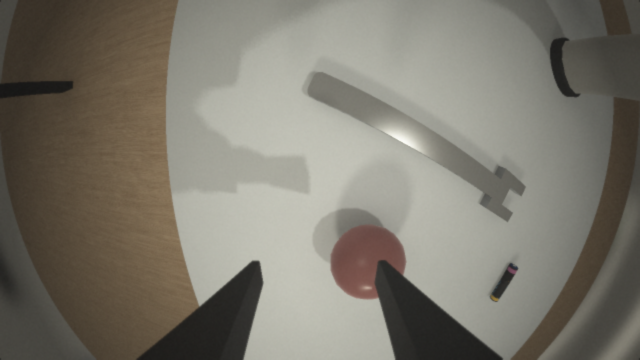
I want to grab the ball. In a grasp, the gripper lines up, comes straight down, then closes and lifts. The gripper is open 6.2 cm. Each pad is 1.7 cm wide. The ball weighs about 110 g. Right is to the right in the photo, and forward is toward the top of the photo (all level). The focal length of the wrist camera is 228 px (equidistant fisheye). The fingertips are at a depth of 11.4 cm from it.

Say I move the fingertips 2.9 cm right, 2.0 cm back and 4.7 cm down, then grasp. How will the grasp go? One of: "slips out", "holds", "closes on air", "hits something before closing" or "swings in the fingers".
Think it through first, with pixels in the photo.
Open fingertips: (315, 253) and (395, 250)
Their height above the table: 5.9 cm
Way in: clear.
The fingers overlap it by 0.5 cm from their tips.
They meet a corner or a slope.
That's too steep for friction to hold.
Answer: slips out

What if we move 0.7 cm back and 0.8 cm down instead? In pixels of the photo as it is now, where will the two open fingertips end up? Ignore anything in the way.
(265, 272) and (372, 272)

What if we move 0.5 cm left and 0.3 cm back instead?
(254, 275) and (367, 276)

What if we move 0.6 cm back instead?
(263, 280) and (374, 280)

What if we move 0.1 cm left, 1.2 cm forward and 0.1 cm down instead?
(257, 252) and (377, 252)

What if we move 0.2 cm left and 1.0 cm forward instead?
(255, 256) and (374, 256)

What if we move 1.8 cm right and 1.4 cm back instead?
(295, 292) and (401, 287)

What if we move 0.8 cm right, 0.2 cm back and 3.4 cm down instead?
(284, 243) and (376, 242)
